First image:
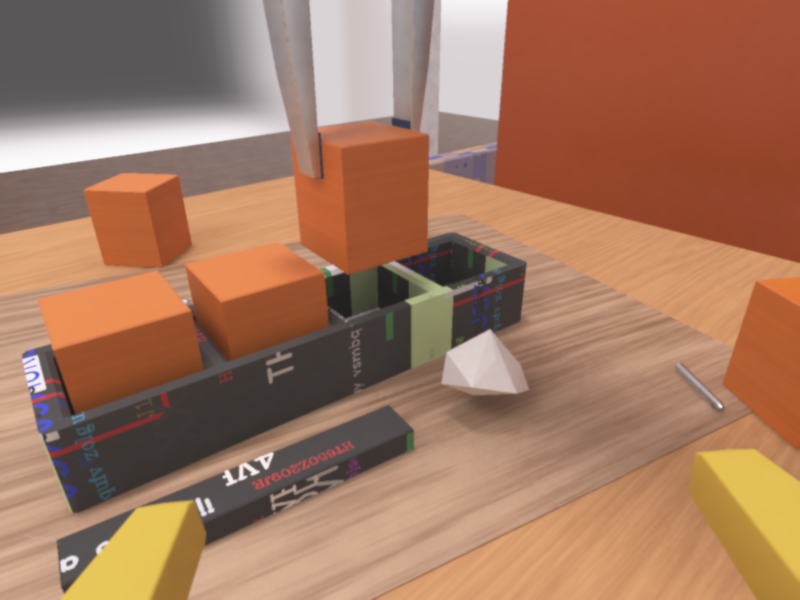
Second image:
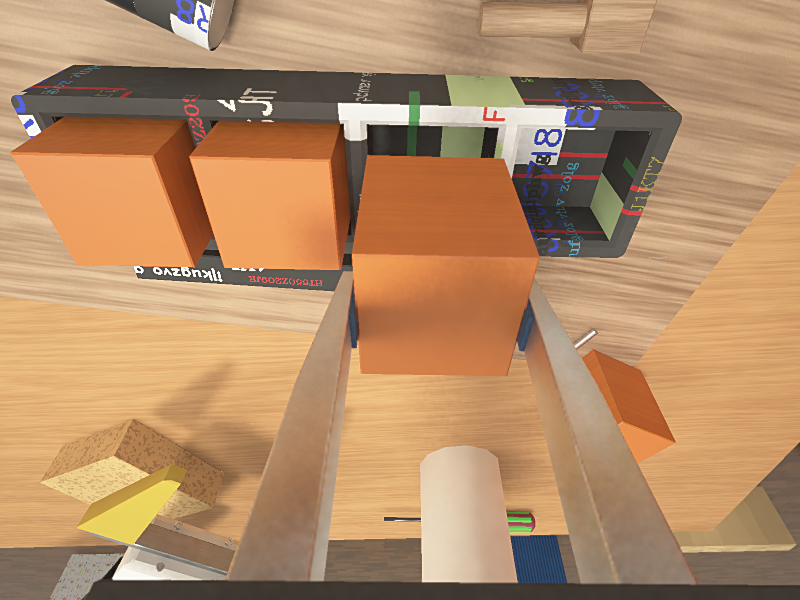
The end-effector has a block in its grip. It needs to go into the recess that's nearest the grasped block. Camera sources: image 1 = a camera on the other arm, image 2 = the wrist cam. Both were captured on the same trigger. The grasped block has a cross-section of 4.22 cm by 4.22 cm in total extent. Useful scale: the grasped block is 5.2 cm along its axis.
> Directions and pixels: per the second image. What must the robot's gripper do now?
It's lined up and straight, so slide it straight in.
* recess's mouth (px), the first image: [364, 285]
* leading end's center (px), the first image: [363, 248]
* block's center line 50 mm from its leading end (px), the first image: [358, 137]
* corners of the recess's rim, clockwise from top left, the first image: [299, 281], [376, 259], [431, 289], [348, 317]
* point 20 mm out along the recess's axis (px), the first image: [362, 245]
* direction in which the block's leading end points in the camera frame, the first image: [0.01, 0.89, 0.46]
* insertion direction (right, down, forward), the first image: [0.01, 0.89, 0.46]
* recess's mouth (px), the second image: [429, 189]
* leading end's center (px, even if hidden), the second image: [431, 215]
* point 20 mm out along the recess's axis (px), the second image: [431, 217]
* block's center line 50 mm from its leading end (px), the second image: [439, 317]
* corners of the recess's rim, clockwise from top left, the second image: [366, 126], [499, 129], [481, 240], [370, 238]
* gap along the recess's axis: 18.5 mm
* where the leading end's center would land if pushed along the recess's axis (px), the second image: [429, 189]
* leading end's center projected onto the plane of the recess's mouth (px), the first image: [364, 285]
